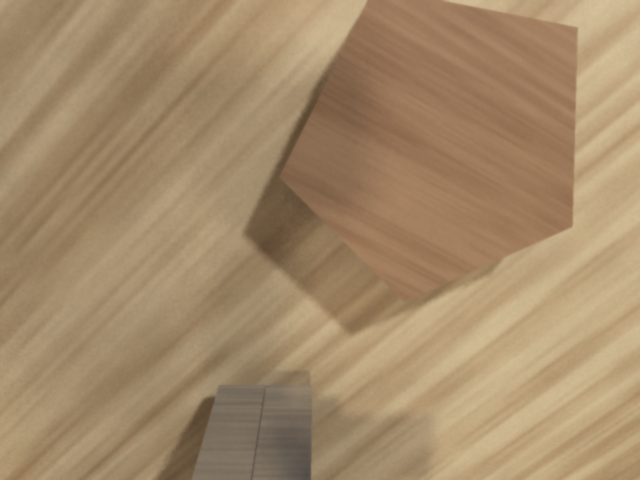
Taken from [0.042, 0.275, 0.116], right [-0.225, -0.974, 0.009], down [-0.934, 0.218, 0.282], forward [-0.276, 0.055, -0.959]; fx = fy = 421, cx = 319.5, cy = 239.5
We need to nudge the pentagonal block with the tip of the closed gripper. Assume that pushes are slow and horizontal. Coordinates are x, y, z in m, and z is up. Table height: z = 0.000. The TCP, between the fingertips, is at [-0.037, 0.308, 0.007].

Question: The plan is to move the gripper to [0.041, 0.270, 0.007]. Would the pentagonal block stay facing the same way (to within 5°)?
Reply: No
